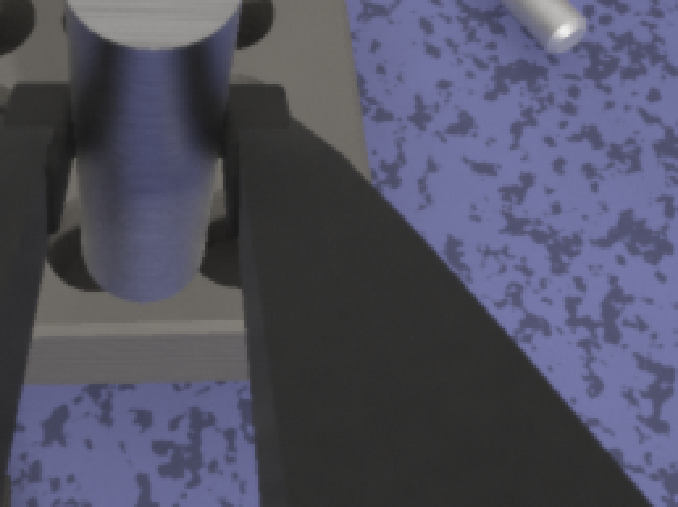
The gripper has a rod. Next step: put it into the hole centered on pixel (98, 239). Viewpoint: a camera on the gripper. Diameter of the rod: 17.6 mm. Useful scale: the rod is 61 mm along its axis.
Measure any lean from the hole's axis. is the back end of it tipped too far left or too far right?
right

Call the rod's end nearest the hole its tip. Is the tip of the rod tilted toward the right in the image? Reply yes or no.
no

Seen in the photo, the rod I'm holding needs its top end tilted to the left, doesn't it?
Yes

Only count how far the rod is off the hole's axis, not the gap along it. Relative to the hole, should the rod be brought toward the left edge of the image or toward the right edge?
It should be brought toward the left edge.

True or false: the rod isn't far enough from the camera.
True

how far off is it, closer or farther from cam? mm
closer, 15 mm

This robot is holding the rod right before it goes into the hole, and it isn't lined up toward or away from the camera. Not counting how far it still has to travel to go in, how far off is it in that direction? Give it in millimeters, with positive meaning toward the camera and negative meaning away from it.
+15 mm

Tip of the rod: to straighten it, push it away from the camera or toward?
Toward

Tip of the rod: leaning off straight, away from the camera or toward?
Away

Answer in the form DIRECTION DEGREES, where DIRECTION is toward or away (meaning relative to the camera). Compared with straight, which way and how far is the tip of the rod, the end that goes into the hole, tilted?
away 2
